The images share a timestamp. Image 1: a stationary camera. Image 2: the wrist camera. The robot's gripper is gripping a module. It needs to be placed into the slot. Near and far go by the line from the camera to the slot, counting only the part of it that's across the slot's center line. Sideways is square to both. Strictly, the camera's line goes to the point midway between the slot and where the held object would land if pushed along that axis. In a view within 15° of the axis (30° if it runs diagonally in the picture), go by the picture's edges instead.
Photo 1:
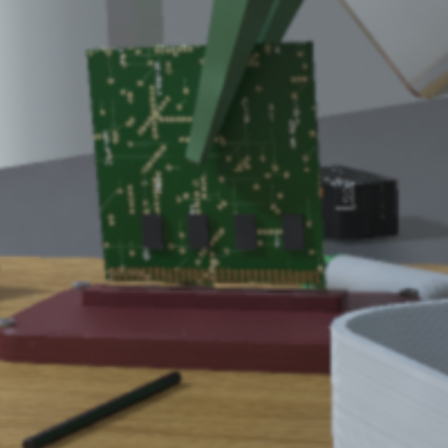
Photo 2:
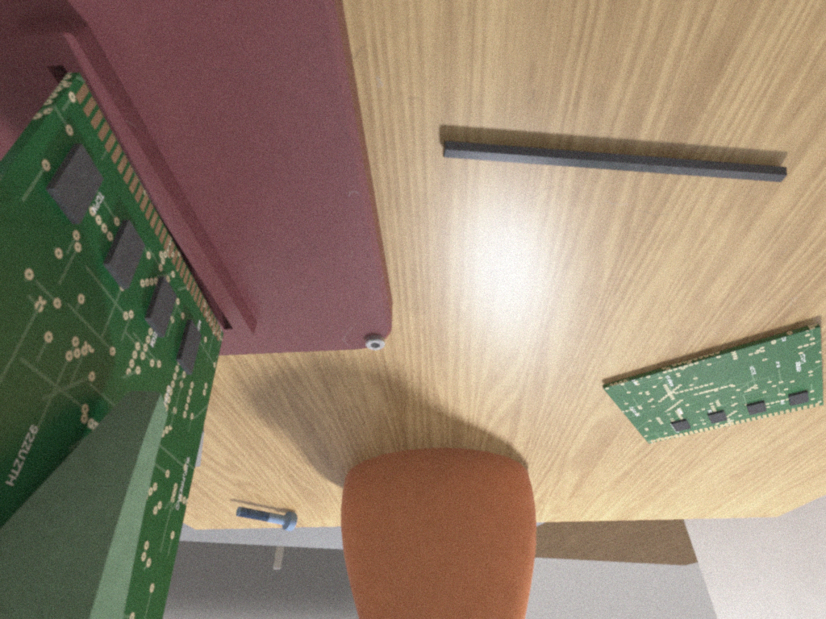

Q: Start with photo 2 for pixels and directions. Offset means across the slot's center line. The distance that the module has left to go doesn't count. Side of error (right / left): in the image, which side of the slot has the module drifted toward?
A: Right

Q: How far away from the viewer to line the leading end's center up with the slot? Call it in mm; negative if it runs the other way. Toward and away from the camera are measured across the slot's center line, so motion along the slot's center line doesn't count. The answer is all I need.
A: 2

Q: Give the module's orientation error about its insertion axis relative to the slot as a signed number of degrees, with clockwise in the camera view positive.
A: 4.9°

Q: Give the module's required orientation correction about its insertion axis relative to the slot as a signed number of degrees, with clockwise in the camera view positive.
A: -4.9°

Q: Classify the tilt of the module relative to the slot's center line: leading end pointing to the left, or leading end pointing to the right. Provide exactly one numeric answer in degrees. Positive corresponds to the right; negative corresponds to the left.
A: -3.3

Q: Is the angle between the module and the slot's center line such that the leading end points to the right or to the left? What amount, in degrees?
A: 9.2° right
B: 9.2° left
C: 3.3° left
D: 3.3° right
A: C
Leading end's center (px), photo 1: (213, 282)
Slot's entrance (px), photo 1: (212, 290)
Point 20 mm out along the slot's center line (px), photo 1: (210, 219)
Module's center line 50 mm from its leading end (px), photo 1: (200, 105)
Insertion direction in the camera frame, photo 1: [0.04, 0.98, 0.18]
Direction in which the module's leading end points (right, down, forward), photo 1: [0.08, 0.97, 0.22]
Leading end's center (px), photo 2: (168, 239)
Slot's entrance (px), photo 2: (166, 234)
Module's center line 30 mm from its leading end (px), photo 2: (122, 370)
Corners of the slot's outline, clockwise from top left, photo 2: (48, 69), (64, 67), (233, 328), (223, 328)
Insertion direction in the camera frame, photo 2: [-0.01, -0.79, 0.61]
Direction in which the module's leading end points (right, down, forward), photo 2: [-0.07, -0.80, 0.60]
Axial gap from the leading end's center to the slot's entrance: 2 mm
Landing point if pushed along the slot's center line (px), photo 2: (172, 231)
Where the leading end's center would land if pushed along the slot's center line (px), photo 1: (213, 291)

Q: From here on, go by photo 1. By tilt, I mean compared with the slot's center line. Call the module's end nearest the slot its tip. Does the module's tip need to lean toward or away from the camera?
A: It needs to lean toward the camera.

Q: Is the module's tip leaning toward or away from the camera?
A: It's leaning away from the camera.
